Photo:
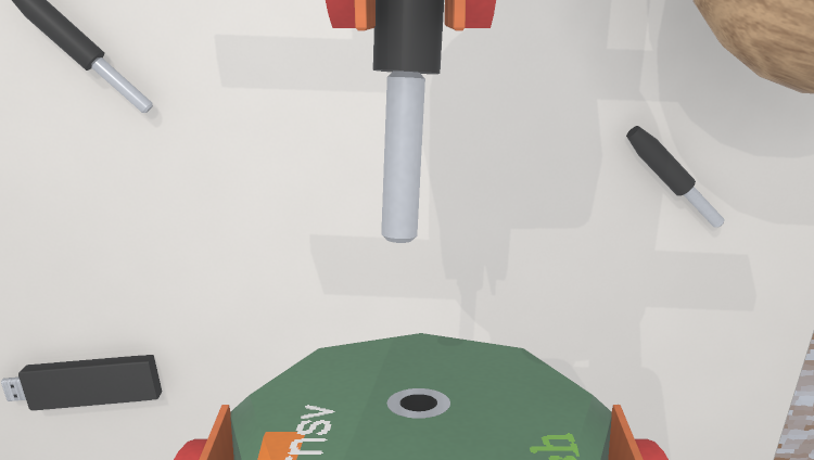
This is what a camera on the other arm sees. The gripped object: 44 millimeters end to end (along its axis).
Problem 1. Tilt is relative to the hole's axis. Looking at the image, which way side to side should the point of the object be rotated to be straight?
Right
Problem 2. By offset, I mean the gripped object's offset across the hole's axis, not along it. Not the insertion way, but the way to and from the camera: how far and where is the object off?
3.8 mm too close to the camera
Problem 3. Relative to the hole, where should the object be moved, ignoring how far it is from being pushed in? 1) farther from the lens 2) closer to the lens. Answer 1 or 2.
1
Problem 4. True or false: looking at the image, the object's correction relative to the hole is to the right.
True
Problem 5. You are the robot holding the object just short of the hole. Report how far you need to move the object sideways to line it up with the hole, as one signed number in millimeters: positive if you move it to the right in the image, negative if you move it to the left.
+2.2 mm
